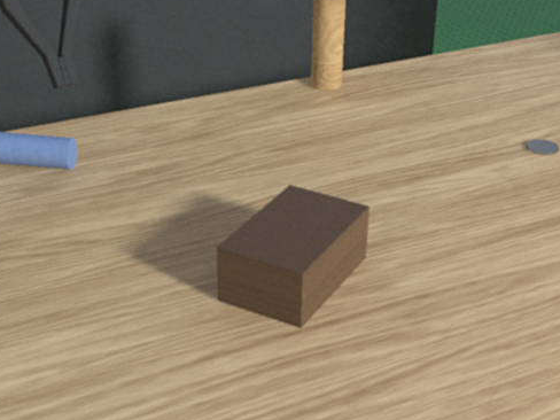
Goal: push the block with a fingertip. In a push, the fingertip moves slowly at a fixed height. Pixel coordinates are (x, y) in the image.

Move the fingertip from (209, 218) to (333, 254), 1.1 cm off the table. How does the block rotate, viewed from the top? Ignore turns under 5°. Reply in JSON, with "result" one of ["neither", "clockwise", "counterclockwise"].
{"result": "clockwise"}
